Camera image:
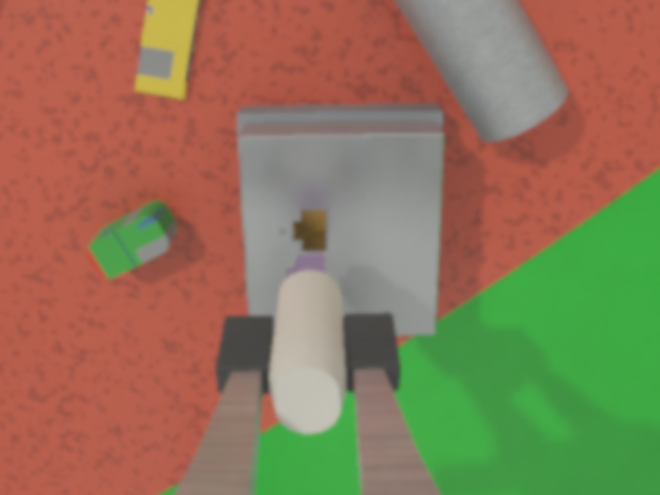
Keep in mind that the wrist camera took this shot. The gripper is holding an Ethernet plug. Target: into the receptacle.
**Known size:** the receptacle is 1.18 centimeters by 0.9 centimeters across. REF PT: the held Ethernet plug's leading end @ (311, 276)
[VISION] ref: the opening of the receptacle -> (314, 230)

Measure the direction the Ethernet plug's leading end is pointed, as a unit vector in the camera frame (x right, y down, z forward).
[-0.04, -0.35, 0.93]
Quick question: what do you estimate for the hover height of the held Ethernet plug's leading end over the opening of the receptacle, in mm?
20.3 mm
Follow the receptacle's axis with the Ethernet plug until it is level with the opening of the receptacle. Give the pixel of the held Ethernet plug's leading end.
(312, 244)
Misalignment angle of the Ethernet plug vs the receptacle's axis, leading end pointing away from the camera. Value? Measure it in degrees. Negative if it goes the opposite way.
0
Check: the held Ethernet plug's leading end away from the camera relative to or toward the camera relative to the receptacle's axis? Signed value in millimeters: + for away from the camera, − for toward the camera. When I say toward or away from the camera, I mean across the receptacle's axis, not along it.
4.0
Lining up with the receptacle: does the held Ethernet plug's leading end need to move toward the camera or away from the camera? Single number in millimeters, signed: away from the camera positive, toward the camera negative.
-4.0
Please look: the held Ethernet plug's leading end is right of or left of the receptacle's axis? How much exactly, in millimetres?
left, 0.4 mm
